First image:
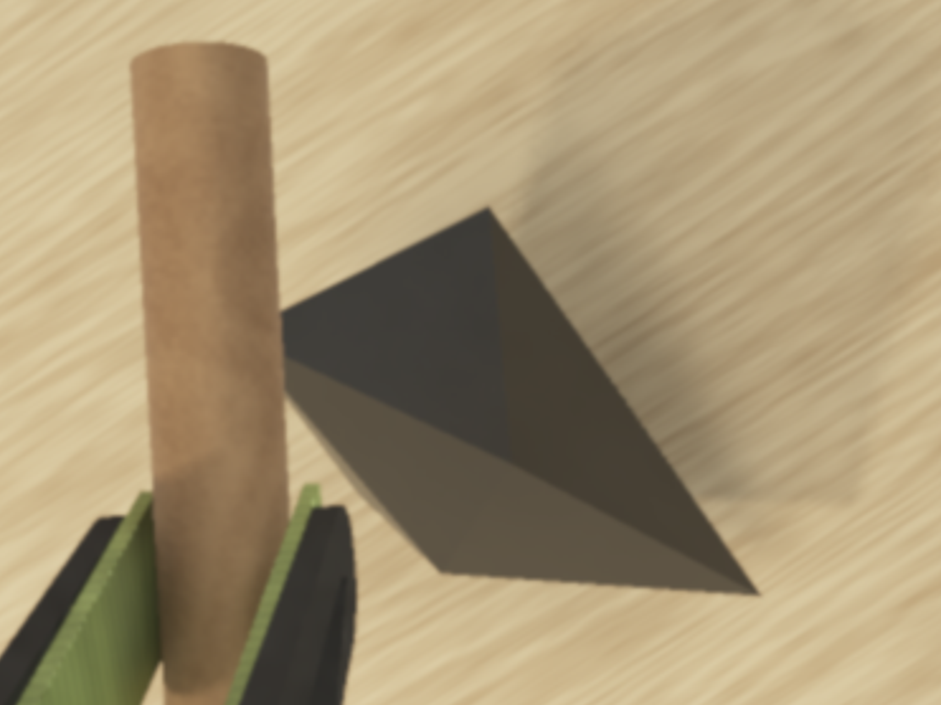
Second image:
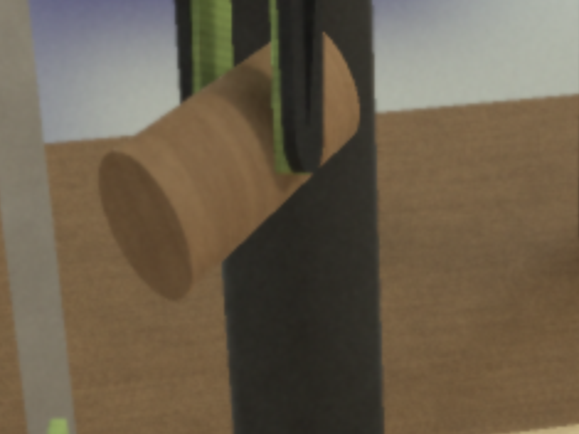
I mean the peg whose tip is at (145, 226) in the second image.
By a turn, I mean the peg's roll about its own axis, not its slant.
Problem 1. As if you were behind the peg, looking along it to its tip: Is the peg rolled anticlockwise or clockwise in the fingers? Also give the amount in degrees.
17° clockwise
